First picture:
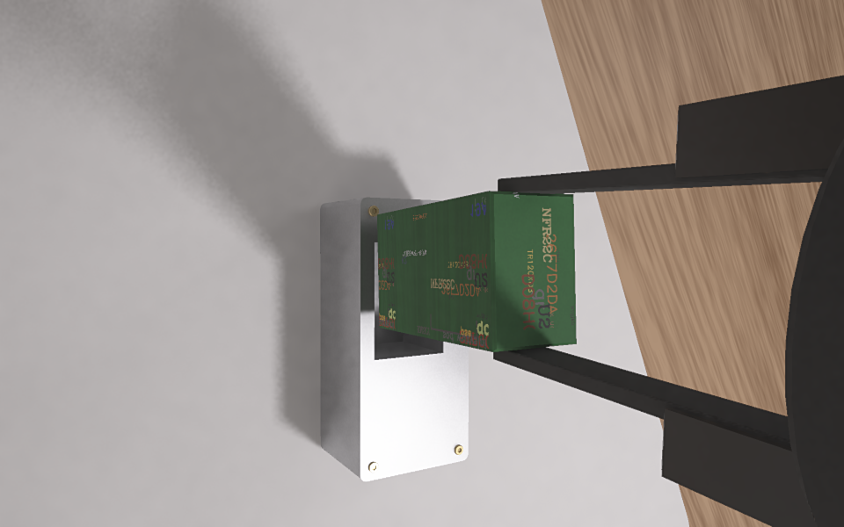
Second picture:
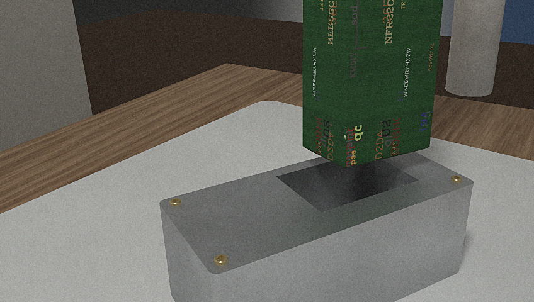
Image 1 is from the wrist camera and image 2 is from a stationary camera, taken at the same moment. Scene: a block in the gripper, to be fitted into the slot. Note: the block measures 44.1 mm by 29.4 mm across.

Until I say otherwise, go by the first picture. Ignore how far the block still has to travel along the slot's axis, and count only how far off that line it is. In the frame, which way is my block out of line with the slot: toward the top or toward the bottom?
top
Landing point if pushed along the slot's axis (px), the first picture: [400, 269]
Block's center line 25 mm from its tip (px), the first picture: [440, 270]
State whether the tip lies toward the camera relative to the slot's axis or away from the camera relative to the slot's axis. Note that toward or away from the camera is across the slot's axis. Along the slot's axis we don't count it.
Toward
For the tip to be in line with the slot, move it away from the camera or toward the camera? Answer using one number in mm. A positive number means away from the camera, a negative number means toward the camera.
6
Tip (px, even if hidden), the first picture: [411, 270]
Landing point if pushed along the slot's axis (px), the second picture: [364, 166]
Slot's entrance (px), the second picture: [346, 178]
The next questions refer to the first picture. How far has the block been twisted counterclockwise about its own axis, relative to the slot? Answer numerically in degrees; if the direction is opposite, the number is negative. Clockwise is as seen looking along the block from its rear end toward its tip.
0
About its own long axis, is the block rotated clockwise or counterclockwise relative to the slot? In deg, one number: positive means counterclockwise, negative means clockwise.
0
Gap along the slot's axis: 9 mm
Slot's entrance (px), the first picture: [410, 299]
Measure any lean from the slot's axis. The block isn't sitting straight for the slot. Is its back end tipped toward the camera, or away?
Toward
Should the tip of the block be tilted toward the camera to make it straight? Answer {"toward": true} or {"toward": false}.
{"toward": true}
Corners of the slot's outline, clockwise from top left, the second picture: [275, 176], [366, 151], [419, 180], [321, 212]
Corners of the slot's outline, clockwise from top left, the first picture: [374, 242], [443, 242], [443, 353], [374, 360]
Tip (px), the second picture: [365, 148]
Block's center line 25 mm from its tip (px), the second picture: [368, 90]
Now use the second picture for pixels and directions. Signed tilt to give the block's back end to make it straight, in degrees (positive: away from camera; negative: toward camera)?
-5°
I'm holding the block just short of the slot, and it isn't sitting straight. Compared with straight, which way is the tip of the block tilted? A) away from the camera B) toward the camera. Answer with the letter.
B
